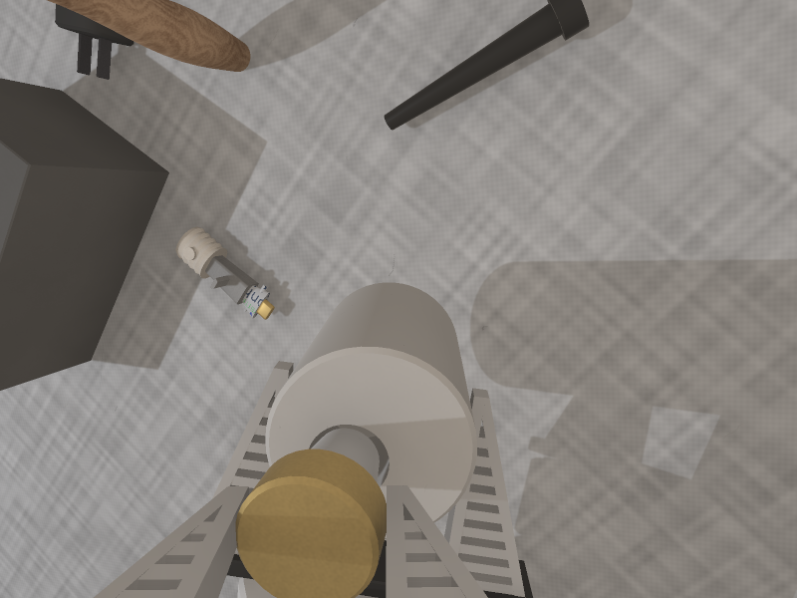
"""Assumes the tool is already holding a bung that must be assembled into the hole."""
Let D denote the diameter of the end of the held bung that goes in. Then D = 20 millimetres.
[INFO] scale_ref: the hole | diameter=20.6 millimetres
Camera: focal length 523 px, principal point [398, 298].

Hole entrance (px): [347, 462]
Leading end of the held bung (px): [347, 458]
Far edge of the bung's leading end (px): [339, 486]
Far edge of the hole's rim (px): [338, 497]
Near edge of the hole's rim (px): [357, 425]
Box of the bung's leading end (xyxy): [315, 428, 379, 487]
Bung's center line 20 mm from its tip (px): [323, 506]
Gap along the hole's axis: 1 mm
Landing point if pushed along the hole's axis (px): [347, 456]
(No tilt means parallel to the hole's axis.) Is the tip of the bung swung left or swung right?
It's swung right.
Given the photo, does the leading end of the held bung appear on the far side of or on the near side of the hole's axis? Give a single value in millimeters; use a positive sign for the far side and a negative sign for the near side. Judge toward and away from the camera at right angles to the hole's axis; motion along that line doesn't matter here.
-2
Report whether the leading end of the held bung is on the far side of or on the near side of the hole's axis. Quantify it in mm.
2 mm to the near side
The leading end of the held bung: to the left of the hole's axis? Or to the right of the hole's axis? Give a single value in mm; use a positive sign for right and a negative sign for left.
0
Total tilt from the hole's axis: 6°
